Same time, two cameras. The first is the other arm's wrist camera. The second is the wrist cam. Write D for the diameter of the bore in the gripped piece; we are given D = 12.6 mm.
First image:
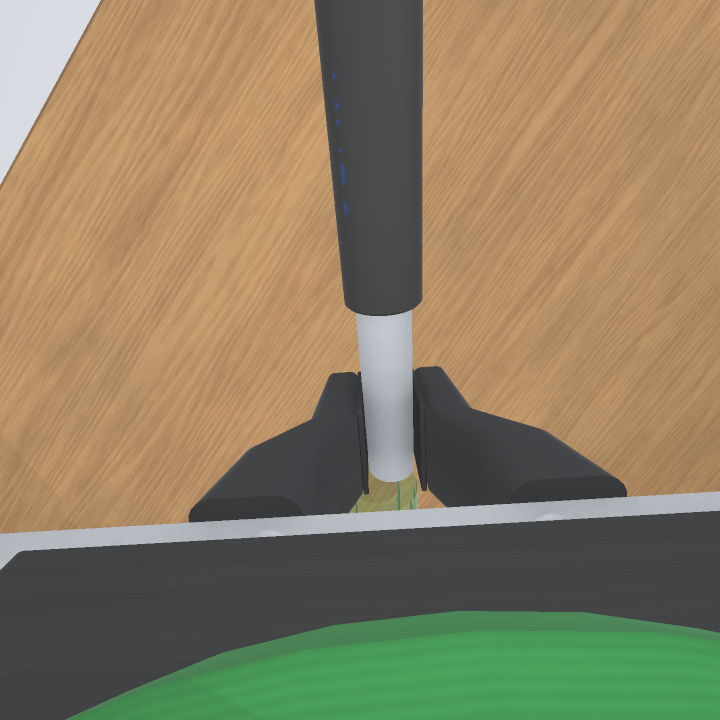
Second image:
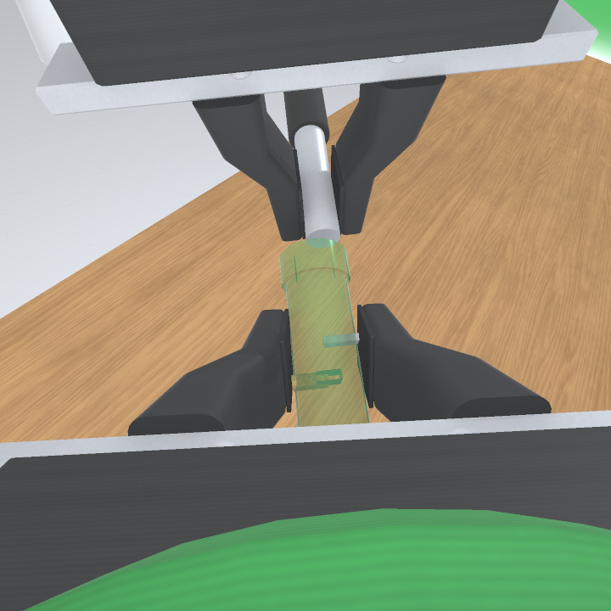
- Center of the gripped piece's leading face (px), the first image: (376, 484)
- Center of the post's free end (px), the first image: (391, 465)
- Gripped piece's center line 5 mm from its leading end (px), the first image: (377, 497)
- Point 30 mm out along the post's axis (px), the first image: (394, 540)
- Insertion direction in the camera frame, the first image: [-0.07, -0.87, -0.49]
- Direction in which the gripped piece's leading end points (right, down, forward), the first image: [-0.07, -0.87, -0.49]
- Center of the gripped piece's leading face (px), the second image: (312, 256)
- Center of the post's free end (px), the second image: (323, 238)
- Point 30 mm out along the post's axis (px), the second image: (335, 322)
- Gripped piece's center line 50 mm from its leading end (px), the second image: (332, 413)
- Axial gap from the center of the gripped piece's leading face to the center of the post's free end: 6.3 mm
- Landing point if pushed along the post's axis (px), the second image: (310, 240)
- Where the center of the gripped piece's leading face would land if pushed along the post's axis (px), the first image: (374, 466)
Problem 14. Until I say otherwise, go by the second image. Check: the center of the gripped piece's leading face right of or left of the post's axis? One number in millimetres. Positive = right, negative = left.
-4.3
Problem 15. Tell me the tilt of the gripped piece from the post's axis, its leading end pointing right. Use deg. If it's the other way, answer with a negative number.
0
